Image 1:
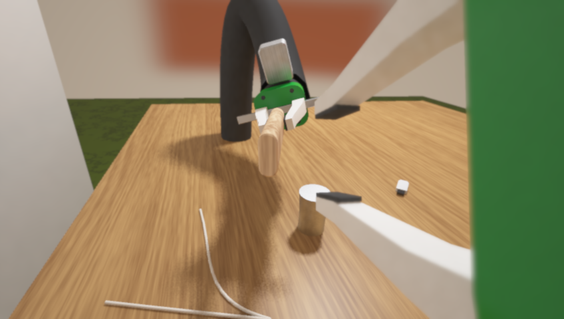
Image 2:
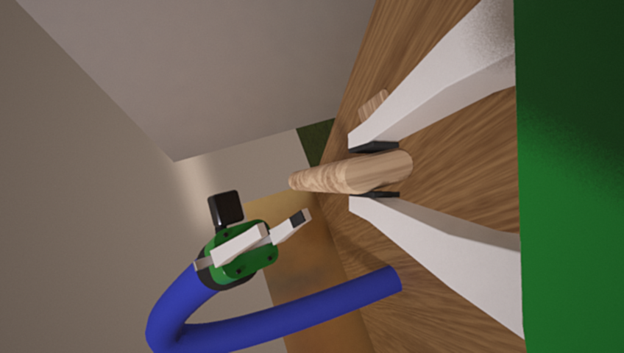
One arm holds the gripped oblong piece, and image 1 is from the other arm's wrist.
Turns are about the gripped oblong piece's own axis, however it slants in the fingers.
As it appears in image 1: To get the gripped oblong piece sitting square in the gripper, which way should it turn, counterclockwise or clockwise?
Counterclockwise
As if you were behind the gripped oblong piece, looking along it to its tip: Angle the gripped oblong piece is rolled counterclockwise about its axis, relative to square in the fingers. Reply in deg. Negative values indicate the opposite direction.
14
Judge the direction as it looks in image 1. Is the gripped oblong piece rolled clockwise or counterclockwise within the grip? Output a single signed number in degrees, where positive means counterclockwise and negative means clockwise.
-14
